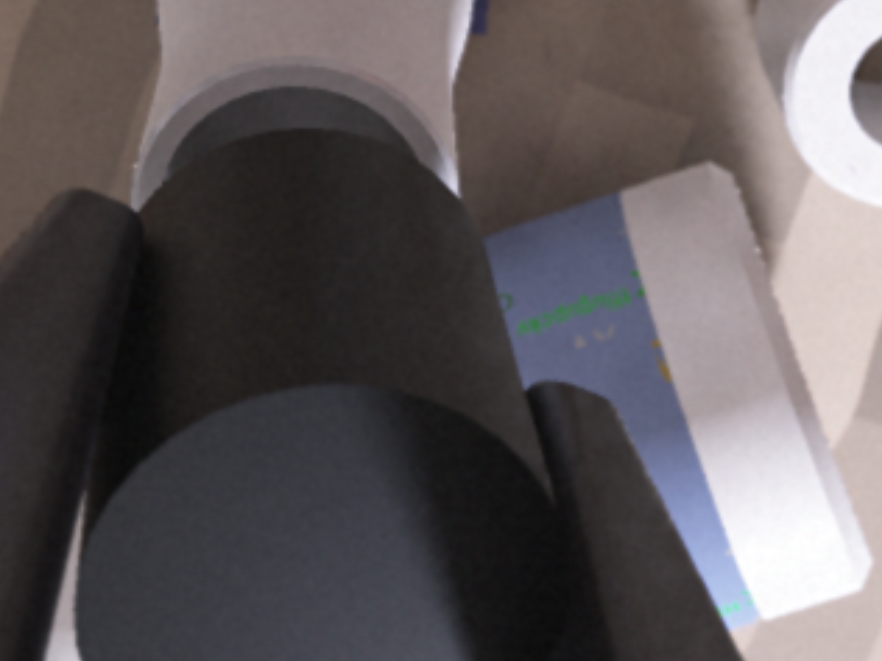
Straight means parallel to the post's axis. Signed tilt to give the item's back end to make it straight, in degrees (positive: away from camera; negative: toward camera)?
+1.8°

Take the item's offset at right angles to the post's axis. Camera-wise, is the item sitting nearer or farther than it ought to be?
farther

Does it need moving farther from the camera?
No.

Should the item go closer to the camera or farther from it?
Closer

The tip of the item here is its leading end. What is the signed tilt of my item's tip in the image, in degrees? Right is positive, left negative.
-5.0°

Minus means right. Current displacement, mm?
-0.9 mm

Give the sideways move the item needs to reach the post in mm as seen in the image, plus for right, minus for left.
-0.9 mm

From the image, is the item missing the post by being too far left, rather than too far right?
No
